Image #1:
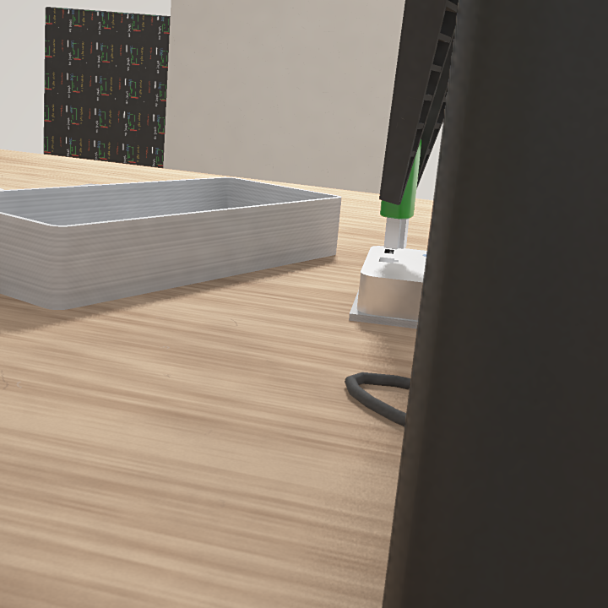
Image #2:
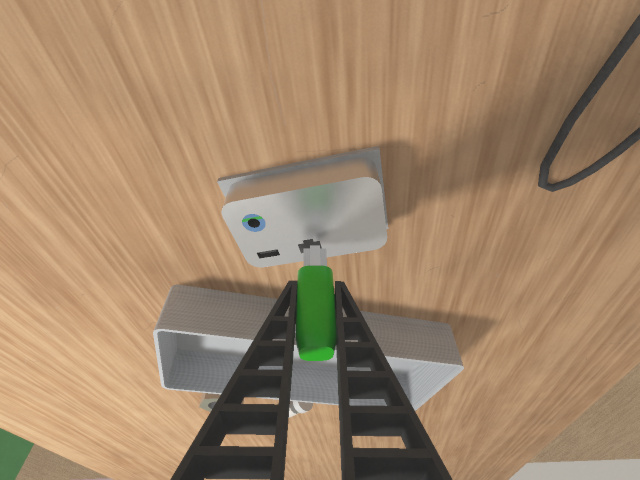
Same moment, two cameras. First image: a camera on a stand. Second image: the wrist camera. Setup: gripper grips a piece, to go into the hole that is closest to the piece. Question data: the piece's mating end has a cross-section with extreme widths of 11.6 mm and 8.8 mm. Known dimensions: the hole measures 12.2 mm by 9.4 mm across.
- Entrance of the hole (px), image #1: (386, 260)
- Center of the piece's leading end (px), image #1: (393, 246)
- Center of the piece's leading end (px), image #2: (314, 252)
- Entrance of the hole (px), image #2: (310, 247)
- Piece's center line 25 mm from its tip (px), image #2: (315, 290)
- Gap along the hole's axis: 7.4 mm
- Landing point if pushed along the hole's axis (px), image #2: (314, 242)
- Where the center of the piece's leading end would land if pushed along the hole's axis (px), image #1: (392, 261)
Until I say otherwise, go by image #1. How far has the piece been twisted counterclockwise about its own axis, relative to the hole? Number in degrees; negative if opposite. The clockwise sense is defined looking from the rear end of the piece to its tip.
-13.5
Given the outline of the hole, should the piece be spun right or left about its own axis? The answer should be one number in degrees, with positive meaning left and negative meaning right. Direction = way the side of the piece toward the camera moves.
-13.5
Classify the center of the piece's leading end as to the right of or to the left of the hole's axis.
Right
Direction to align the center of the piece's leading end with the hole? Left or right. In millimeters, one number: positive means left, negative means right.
+2.7
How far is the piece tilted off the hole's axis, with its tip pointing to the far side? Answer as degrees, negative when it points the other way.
+0.7
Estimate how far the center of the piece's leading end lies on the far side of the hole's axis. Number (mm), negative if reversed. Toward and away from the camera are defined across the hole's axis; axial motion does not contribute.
-3.4
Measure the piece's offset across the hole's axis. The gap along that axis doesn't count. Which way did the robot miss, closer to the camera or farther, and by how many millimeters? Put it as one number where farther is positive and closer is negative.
-3.4 mm
